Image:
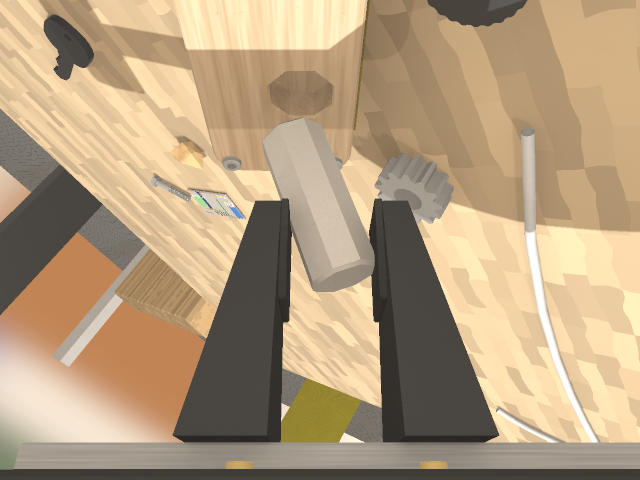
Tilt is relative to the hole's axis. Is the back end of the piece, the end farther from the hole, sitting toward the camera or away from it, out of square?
Away from it
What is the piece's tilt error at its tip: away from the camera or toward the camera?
The tip is off by 3.5° toward the camera.
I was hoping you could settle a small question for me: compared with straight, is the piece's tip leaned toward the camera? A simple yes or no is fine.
Yes
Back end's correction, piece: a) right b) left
b
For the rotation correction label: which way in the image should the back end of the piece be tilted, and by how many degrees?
Left, 19.4°
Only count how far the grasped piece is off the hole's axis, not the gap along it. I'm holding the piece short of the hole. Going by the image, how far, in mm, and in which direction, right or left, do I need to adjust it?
2.5 mm, right
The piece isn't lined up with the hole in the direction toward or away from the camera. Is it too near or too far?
Too far
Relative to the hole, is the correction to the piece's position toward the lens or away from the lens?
Toward the lens
